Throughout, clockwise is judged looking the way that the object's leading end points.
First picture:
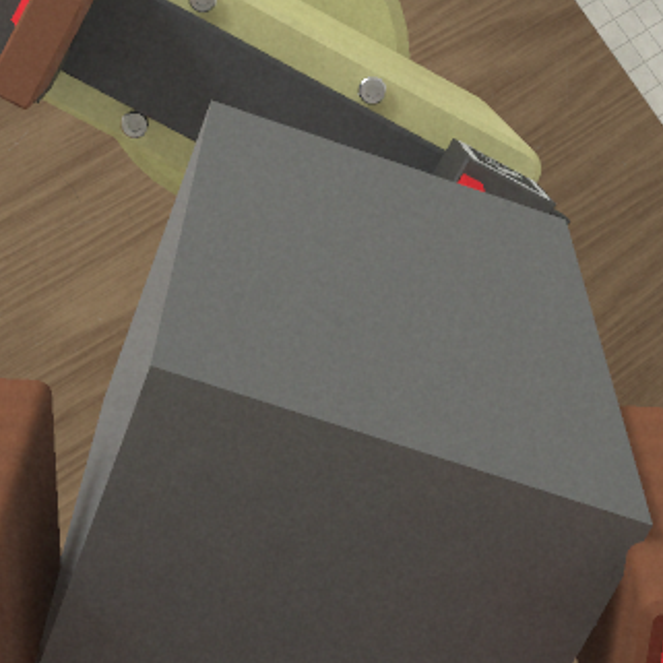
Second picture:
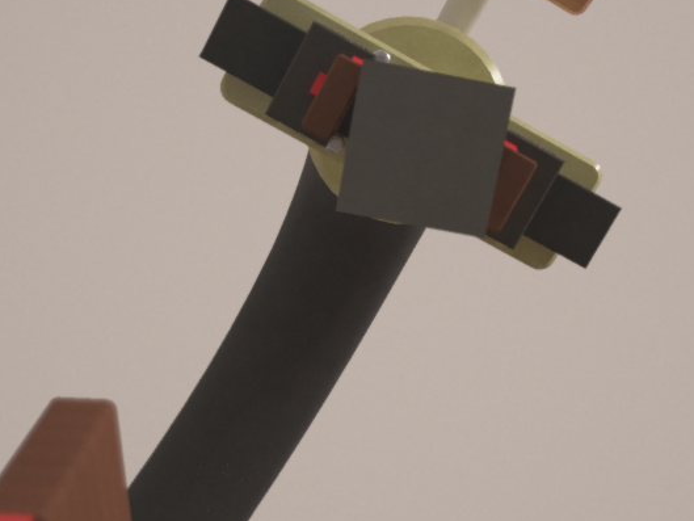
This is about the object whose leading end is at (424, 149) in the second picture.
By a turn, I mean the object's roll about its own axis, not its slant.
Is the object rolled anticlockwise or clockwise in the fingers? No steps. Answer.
Clockwise
